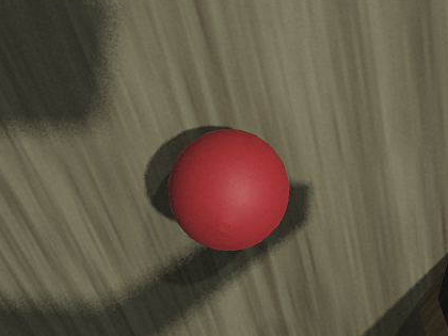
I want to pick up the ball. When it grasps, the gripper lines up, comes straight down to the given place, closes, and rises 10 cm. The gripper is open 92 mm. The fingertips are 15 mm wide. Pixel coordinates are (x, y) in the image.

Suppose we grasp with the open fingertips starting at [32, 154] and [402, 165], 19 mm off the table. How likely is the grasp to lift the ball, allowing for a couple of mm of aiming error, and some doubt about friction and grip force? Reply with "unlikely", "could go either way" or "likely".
could go either way
